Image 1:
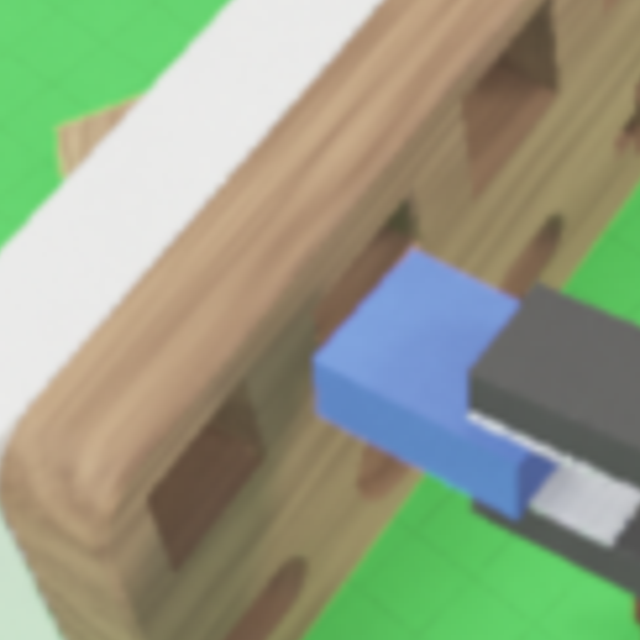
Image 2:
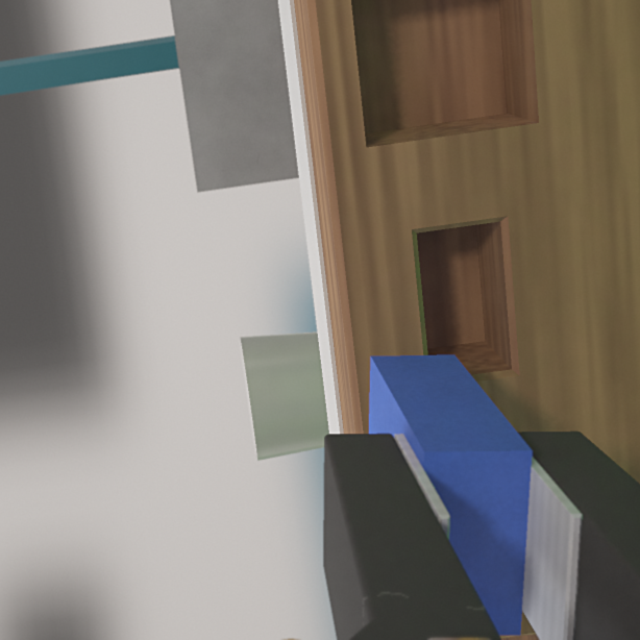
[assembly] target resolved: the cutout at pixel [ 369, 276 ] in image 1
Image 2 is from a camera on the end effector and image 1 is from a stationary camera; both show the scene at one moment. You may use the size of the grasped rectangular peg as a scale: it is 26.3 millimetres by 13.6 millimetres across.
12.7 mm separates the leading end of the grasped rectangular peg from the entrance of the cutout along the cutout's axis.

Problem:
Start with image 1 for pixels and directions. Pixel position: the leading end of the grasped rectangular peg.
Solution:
[366, 332]
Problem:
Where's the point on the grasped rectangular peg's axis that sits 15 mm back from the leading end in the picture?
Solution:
[446, 372]
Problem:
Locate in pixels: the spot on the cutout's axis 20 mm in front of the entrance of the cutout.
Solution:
[469, 325]
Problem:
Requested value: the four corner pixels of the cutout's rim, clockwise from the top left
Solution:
[410, 193], [419, 243], [327, 359], [316, 310]
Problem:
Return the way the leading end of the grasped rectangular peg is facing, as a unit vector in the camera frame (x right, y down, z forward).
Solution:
[-0.86, -0.39, 0.32]
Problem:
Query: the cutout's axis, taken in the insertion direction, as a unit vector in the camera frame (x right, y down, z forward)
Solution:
[-0.86, -0.39, 0.32]
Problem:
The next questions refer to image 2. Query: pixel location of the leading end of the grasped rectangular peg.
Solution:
[409, 430]
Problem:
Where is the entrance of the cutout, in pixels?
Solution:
[466, 303]
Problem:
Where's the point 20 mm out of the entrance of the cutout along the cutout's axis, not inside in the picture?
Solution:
[502, 340]
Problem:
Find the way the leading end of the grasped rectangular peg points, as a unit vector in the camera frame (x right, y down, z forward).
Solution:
[0.02, -0.22, 0.98]
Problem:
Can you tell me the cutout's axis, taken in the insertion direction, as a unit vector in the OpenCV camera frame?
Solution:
[0.02, -0.22, 0.98]
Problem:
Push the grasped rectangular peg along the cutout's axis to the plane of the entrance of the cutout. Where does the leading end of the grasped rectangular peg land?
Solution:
[393, 401]
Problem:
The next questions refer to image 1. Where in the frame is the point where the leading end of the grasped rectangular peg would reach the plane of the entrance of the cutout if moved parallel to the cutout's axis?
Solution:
[300, 298]
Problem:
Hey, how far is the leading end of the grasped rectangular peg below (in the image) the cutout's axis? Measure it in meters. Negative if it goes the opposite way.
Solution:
0.0082
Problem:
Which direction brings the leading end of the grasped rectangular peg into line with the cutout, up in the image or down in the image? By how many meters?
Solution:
Up, 0.0082 m
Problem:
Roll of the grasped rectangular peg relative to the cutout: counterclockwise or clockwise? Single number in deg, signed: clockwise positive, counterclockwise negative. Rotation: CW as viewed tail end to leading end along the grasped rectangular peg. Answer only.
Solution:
7
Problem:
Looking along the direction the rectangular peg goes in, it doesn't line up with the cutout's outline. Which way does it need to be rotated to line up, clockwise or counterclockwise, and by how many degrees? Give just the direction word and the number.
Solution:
counterclockwise 7
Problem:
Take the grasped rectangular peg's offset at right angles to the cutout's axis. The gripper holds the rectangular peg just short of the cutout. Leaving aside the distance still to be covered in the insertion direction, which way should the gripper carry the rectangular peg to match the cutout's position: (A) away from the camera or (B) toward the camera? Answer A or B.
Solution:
A
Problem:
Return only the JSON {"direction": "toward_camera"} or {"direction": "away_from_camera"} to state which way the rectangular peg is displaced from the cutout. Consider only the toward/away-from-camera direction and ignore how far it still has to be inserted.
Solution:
{"direction": "toward_camera"}
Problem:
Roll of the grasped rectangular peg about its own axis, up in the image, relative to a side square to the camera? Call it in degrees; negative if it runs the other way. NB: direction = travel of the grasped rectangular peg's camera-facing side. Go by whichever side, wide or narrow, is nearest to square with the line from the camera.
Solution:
33
